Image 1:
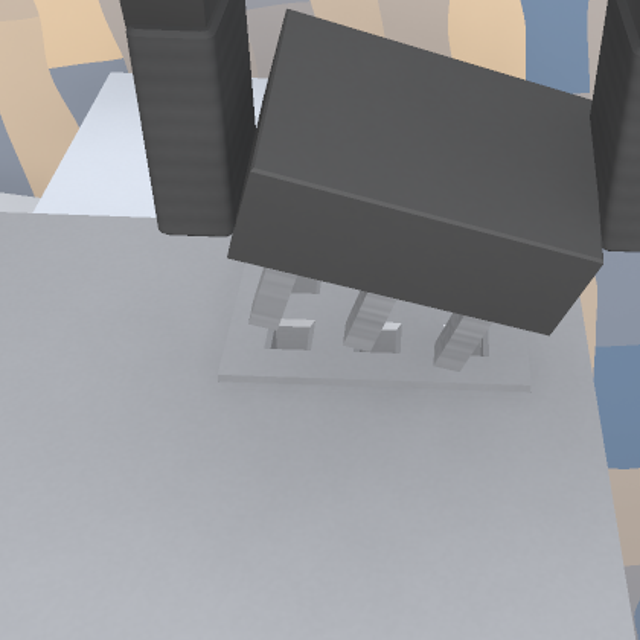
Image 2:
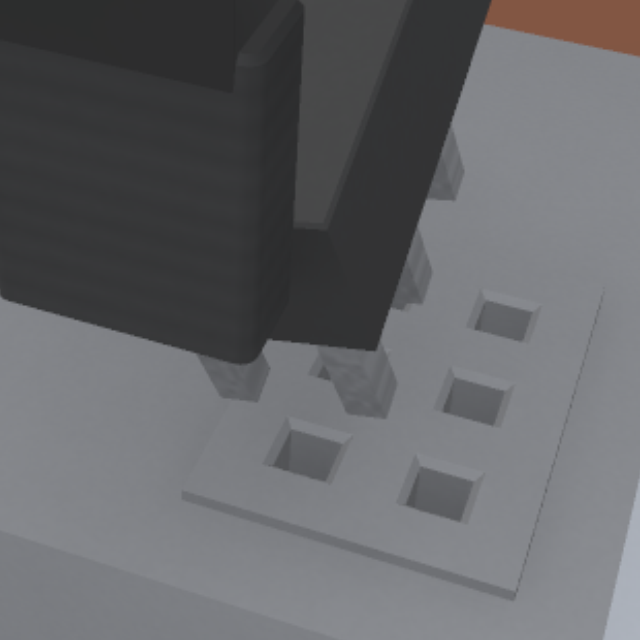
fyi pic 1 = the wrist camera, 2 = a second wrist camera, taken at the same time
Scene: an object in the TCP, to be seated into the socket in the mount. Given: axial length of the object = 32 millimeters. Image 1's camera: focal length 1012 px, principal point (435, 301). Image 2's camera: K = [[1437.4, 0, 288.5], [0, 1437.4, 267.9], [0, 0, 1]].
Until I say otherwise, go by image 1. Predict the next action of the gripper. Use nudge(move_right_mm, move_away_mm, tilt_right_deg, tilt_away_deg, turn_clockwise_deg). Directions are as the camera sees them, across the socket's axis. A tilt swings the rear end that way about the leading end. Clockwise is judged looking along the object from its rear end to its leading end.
nudge(2.4, 7.4, -16, 15, 0)
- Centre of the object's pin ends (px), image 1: (362, 299)
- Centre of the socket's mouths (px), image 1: (380, 308)
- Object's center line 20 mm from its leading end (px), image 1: (407, 202)
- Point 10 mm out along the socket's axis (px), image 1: (380, 252)
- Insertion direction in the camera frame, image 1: [-0.04, 0.77, 0.64]
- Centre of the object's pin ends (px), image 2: (346, 281)
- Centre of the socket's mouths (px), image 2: (411, 378)
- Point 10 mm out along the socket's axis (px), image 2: (422, 297)
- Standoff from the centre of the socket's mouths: 8 mm
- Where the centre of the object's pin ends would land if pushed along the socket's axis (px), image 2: (341, 344)
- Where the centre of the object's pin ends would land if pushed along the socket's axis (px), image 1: (362, 344)
